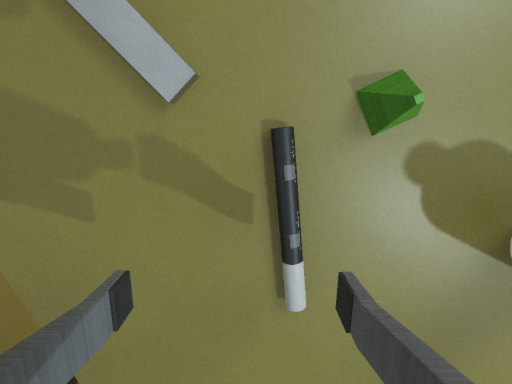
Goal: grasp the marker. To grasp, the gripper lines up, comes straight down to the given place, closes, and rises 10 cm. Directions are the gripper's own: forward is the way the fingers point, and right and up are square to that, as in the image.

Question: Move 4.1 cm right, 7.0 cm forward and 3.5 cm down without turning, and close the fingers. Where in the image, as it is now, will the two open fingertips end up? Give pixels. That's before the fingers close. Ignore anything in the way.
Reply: [224, 278] and [359, 278]

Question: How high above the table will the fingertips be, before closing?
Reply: 0.4 cm

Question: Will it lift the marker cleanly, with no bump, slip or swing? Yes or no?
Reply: Yes

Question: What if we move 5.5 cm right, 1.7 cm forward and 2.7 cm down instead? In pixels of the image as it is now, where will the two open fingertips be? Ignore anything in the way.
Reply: [239, 313] and [416, 314]

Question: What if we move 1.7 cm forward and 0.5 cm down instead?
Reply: [145, 279] and [327, 281]

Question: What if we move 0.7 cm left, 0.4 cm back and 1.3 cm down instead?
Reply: [117, 316] and [324, 317]
